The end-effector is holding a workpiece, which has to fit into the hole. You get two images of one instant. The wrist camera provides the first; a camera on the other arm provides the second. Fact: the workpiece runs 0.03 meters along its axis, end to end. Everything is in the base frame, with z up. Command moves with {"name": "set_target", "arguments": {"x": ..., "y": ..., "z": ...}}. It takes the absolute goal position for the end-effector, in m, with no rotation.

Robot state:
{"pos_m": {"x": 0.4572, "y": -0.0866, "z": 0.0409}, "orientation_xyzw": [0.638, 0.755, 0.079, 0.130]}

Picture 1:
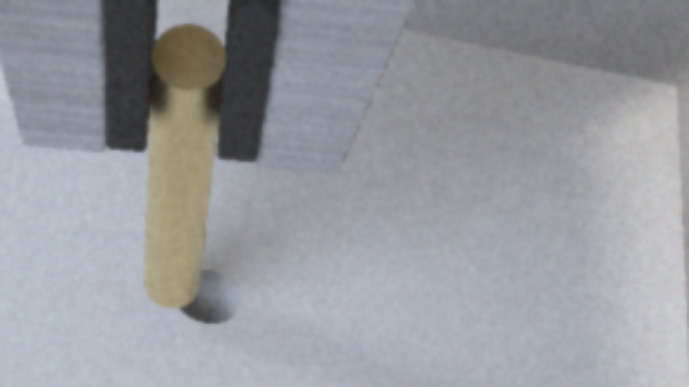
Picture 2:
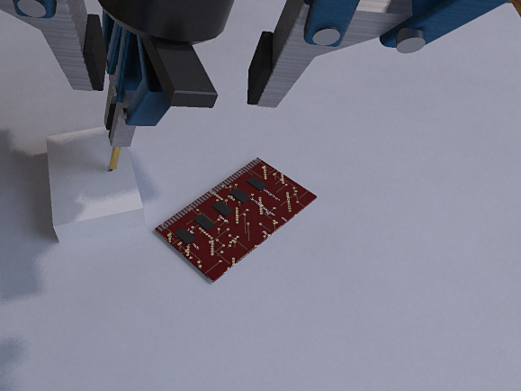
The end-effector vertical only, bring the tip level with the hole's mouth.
{"name": "set_target", "arguments": {"x": 0.4572, "y": -0.0866, "z": 0.0375}}
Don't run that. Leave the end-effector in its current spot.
{"name": "set_target", "arguments": {"x": 0.4572, "y": -0.0866, "z": 0.0409}}
